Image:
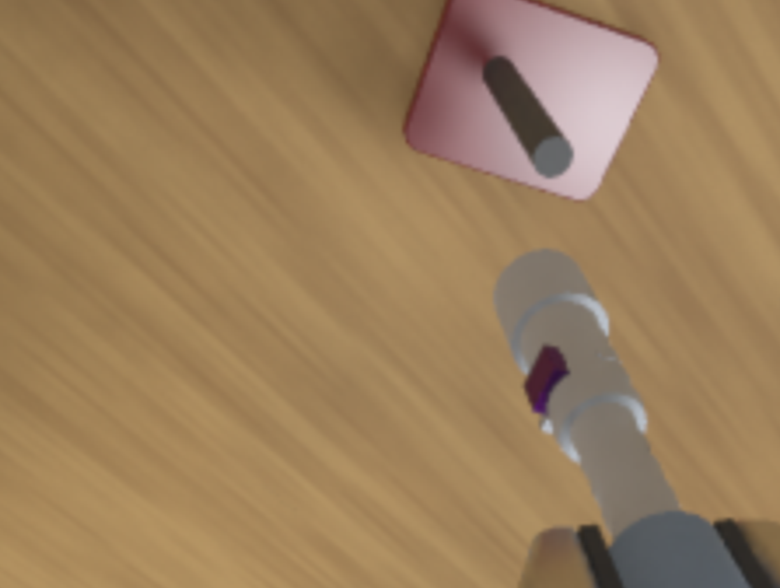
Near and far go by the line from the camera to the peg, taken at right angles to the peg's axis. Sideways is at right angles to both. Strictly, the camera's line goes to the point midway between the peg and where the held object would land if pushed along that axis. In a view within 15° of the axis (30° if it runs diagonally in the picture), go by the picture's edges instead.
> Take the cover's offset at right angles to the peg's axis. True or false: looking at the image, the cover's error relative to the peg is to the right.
False
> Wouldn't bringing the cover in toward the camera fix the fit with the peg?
Yes
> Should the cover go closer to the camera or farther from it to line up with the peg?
Closer
